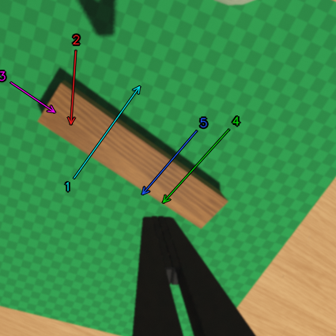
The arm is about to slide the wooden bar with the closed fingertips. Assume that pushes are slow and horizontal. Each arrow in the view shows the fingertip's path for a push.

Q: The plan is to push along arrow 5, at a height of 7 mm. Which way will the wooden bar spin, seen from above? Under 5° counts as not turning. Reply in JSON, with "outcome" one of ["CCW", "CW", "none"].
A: {"outcome": "CW"}
